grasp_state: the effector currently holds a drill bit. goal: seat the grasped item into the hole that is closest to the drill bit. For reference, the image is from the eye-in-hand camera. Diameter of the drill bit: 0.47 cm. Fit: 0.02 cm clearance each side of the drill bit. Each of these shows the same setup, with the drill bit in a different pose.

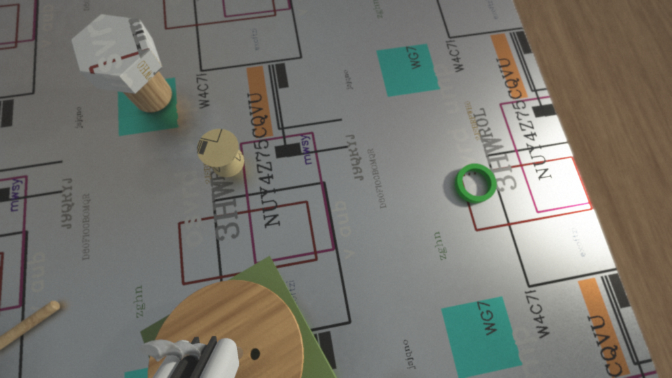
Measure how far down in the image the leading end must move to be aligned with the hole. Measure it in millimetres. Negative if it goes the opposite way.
0.0
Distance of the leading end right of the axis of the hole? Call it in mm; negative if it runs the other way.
0.0
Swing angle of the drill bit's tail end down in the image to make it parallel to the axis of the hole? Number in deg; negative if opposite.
0.0
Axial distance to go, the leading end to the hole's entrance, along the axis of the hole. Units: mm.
Can't tell exactly from nearly end-on: about 21 to 41 mm. A look from the side would help.

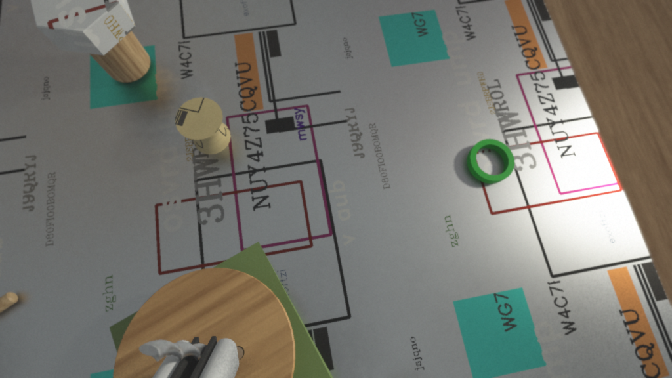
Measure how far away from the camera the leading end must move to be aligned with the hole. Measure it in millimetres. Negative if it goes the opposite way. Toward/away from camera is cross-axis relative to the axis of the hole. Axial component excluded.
0.0
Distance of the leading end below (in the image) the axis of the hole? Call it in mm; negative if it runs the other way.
0.2
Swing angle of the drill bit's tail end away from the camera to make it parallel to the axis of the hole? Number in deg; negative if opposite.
-0.1
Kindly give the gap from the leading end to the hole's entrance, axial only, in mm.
0.2

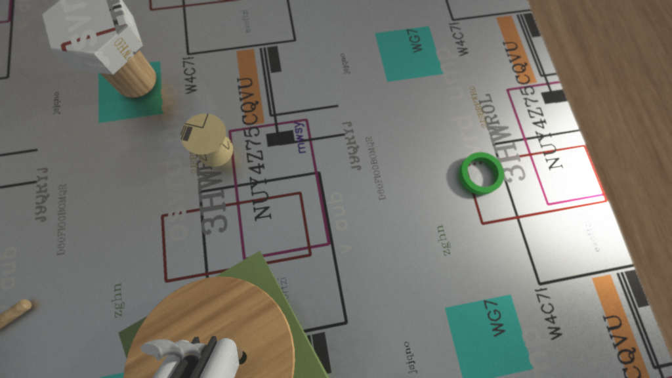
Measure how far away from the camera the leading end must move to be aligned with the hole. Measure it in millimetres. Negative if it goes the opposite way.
1.3
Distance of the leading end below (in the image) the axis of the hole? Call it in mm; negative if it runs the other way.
-1.4
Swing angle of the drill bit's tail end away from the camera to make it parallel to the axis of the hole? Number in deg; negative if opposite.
0.4
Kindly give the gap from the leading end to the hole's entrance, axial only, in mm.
10.7

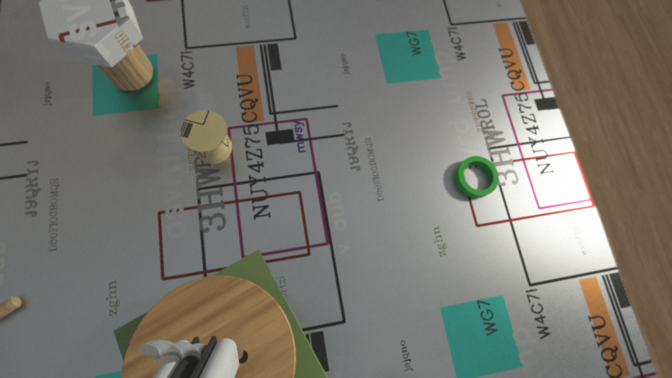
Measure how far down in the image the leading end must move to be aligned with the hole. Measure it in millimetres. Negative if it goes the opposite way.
1.3
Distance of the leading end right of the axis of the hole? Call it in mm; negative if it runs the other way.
0.7
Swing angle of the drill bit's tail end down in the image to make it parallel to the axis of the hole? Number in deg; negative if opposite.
0.7
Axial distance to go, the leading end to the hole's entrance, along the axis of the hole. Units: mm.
Can't tell exactly from nearly end-on: about 6 to 24 mm. A look from the side would help.

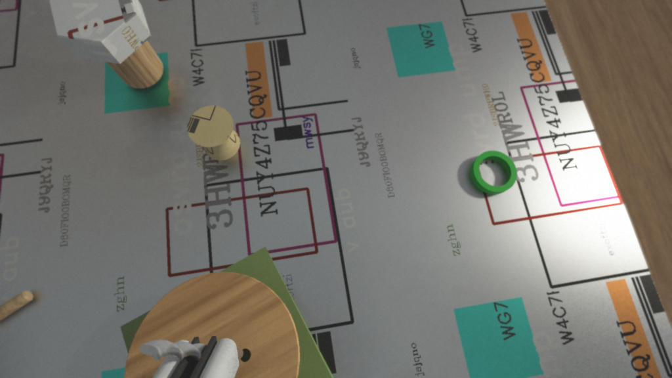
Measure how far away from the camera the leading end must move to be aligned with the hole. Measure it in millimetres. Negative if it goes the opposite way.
-1.1
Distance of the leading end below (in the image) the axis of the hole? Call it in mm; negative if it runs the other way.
-0.6
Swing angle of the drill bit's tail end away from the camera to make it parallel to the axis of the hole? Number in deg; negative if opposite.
0.0
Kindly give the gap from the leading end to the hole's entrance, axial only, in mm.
6.4

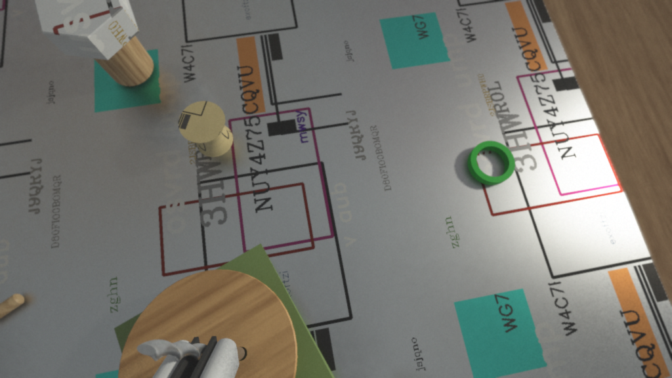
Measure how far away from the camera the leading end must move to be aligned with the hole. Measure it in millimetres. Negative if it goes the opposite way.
0.0
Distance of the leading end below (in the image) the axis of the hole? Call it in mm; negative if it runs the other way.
0.0
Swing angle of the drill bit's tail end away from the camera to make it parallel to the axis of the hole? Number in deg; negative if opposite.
-0.6
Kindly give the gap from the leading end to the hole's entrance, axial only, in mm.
2.3

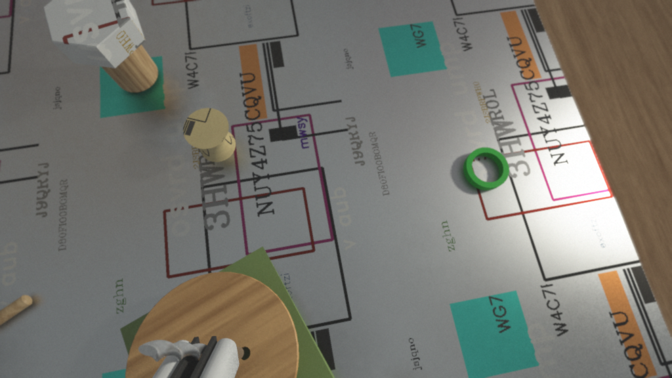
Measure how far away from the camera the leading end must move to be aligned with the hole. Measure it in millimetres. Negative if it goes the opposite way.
-0.1
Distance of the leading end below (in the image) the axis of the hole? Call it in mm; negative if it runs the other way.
0.1
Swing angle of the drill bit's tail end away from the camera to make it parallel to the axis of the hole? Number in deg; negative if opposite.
-0.4
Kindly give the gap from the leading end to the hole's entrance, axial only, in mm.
8.1

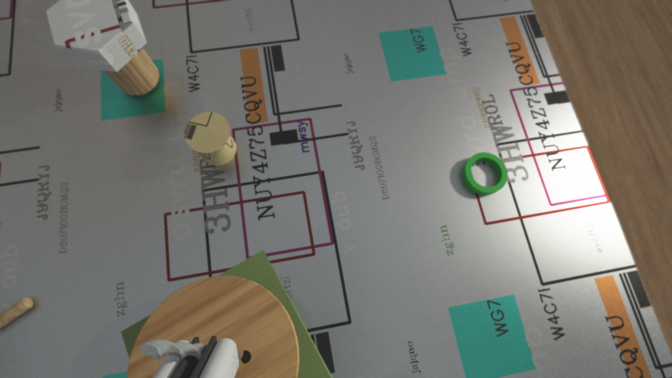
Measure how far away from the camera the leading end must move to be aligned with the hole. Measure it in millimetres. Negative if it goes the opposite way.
-0.4
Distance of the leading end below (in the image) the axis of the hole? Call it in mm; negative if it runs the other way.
-1.2
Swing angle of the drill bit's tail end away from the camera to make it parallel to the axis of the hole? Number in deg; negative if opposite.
-0.5
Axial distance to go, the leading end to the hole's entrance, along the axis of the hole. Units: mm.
Can't tell exactly from nearly end-on: about 5 to 23 mm. A look from the side would help.
